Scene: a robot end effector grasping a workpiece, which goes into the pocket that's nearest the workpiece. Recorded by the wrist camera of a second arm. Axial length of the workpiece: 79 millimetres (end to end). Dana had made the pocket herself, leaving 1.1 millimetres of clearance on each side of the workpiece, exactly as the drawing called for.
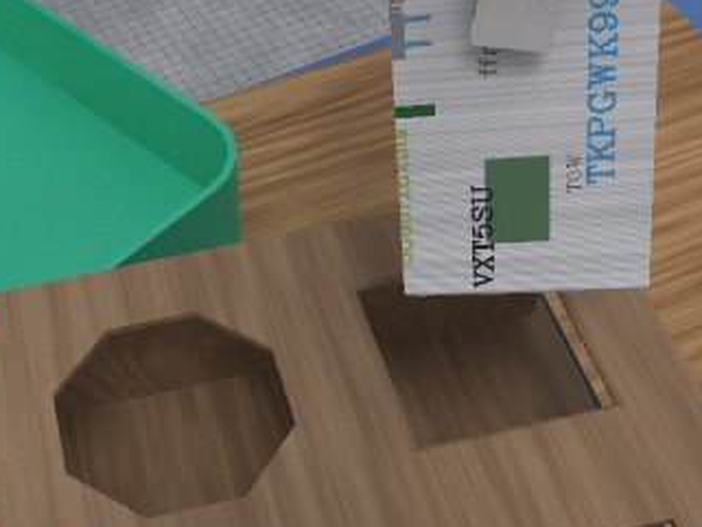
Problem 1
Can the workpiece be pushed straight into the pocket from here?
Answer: No. Swing the workpiece's back end 14 deg right and 28 deg towards the camera, pivoting on its bottom. Turn it 24 deg counterclockwise, as seen from its back end. Shift the workpiece 3.6 mm left and 2.2 mm away from the camera. Then push it straight in.
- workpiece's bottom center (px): (522, 256)
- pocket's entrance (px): (481, 342)
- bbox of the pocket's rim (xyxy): [355, 249, 618, 446]
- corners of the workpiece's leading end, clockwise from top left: (423, 229), (623, 220), (644, 289), (408, 296)
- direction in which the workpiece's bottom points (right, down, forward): [0.12, 0.91, 0.40]
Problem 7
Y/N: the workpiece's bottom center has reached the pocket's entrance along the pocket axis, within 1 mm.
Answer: no
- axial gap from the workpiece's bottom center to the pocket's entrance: 31.3 mm
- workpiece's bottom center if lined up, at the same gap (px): (505, 243)
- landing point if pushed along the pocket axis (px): (496, 354)
